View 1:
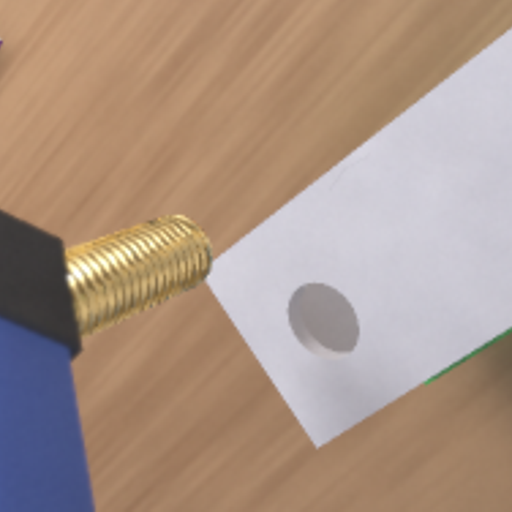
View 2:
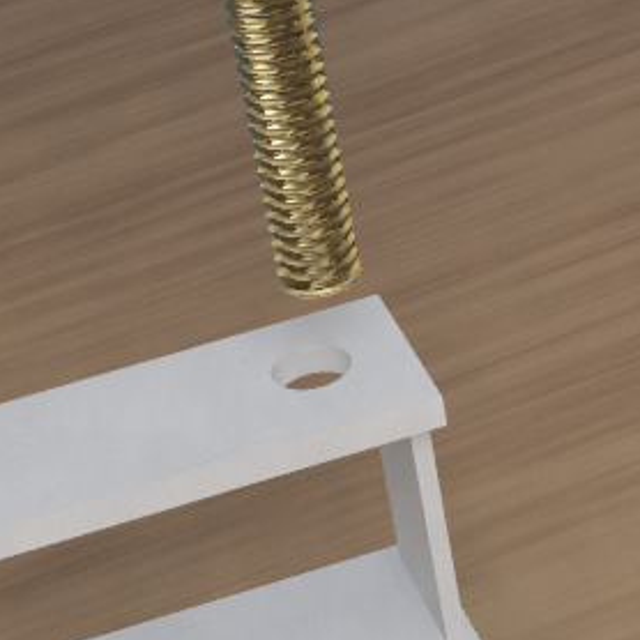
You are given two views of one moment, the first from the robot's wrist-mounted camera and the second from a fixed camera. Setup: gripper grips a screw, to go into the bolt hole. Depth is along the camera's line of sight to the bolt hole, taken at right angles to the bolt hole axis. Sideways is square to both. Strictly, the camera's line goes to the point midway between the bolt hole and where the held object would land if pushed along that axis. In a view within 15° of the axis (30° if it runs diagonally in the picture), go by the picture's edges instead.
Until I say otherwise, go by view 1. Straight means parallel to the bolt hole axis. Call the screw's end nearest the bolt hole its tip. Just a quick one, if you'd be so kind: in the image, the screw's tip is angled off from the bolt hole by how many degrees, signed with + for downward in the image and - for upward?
-2.4°

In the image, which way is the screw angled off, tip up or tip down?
Tip up

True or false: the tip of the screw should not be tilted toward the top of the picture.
True

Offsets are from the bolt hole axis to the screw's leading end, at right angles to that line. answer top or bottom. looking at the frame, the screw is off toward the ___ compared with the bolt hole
top

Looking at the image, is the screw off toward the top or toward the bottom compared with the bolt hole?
It's off toward the top of the image.

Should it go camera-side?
Yes.

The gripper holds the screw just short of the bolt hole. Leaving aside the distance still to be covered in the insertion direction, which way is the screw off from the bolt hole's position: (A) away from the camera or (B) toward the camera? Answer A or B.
A
